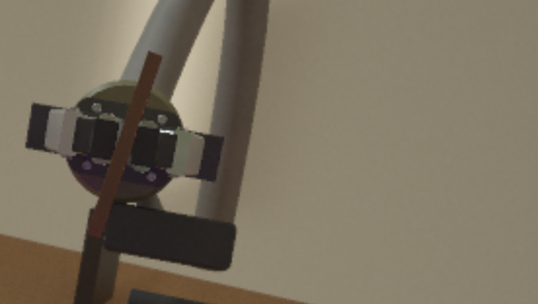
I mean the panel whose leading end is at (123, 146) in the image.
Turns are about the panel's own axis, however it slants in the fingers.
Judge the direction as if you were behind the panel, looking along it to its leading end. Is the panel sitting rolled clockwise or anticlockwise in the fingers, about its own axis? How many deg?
Anticlockwise, 9°
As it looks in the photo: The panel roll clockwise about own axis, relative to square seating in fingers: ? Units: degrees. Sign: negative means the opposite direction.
+9
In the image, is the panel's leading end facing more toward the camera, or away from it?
Toward
